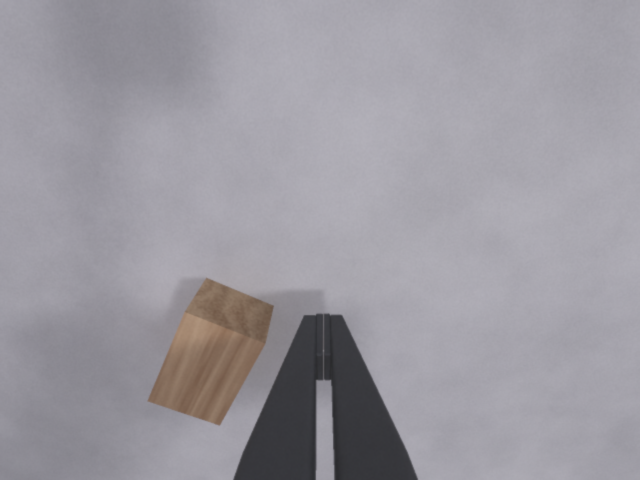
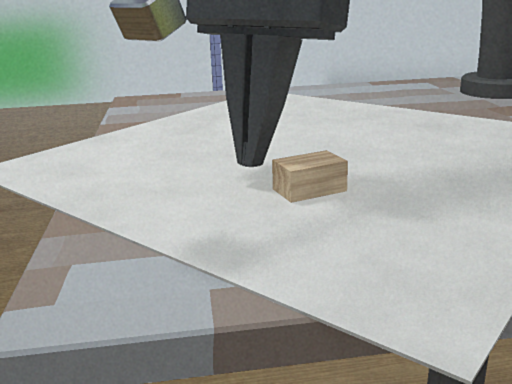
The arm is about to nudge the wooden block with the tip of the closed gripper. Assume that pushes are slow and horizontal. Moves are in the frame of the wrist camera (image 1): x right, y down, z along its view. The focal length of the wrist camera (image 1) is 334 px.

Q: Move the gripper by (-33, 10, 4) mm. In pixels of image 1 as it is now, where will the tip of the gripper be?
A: (240, 349)

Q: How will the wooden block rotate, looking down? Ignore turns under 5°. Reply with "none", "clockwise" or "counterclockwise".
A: counterclockwise

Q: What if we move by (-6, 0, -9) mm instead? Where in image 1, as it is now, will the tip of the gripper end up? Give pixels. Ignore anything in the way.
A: (306, 332)
